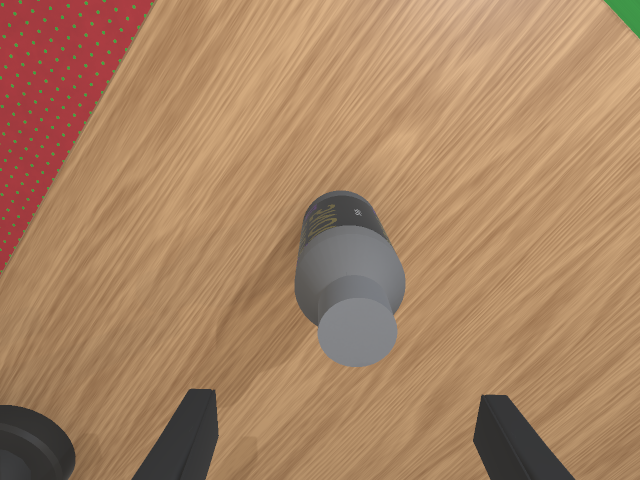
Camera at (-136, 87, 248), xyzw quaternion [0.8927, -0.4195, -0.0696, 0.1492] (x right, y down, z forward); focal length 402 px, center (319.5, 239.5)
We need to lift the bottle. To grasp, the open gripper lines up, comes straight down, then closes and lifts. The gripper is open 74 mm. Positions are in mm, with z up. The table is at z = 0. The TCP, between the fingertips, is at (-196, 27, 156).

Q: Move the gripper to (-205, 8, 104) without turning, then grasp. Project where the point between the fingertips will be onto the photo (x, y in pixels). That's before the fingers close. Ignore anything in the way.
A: (359, 360)

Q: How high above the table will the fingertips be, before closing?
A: 104 mm

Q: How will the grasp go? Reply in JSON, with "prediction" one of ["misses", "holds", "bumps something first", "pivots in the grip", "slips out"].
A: {"prediction": "misses"}

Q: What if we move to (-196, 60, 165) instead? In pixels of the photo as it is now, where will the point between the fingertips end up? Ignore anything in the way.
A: (248, 372)

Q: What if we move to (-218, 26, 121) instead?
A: (304, 384)
